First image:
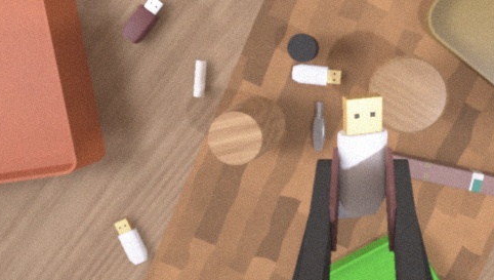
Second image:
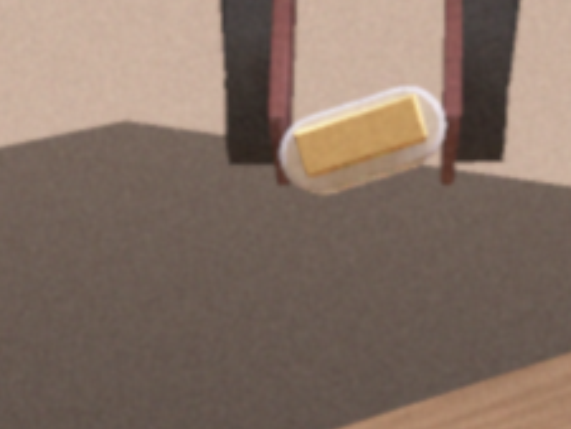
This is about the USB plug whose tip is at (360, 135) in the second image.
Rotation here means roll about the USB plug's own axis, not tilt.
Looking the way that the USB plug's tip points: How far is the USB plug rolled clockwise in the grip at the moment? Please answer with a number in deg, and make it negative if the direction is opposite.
18
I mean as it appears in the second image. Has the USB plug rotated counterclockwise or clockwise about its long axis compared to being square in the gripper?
counterclockwise
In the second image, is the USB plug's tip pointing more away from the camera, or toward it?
toward
